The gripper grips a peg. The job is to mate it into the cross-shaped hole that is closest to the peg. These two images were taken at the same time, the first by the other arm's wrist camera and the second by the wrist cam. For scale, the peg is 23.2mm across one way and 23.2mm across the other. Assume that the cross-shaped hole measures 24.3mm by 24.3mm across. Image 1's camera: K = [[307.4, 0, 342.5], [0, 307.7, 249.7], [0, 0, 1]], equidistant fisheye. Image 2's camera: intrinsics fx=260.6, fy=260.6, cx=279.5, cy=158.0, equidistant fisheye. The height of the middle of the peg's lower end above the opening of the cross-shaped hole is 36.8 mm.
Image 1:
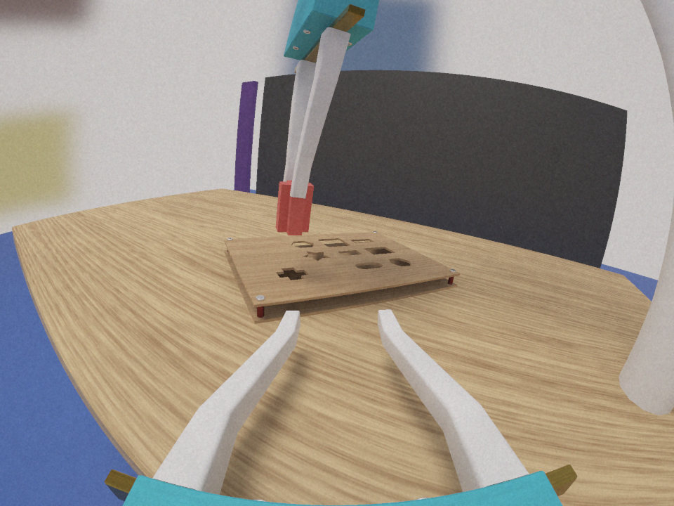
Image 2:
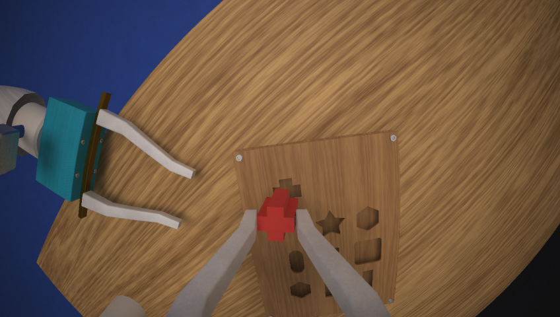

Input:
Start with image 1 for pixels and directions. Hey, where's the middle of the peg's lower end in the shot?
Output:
[291, 229]
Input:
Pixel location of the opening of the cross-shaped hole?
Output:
[292, 273]
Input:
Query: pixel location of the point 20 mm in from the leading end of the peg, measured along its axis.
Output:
[294, 204]
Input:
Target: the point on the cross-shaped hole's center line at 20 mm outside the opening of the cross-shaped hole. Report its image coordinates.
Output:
[293, 249]
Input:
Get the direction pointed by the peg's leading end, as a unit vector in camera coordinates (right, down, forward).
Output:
[-0.15, 0.91, 0.38]
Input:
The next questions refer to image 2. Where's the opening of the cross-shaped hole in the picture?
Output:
[287, 192]
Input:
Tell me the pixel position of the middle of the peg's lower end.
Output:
[282, 203]
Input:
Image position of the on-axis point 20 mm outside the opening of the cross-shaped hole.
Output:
[286, 199]
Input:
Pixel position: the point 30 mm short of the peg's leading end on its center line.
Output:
[276, 221]
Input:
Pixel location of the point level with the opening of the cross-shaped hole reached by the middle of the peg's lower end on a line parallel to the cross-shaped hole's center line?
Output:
[283, 189]
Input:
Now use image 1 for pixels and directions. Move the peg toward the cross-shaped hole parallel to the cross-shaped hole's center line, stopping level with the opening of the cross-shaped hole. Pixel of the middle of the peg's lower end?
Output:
[289, 275]
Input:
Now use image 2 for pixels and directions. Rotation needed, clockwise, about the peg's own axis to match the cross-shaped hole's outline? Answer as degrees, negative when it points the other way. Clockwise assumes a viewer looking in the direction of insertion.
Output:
-8
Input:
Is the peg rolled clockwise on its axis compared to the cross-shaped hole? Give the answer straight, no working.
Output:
yes
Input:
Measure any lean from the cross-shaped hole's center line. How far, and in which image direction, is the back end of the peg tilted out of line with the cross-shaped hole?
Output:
5° to the left
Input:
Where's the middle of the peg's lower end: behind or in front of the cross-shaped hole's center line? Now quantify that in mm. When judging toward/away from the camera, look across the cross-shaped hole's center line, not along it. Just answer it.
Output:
in front, 2.6 mm
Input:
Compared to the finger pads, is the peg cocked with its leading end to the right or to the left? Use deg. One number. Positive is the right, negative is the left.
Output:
8
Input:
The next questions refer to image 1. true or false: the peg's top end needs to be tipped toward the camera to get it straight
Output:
false
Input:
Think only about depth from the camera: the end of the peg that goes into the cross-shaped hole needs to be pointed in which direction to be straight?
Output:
Toward the camera
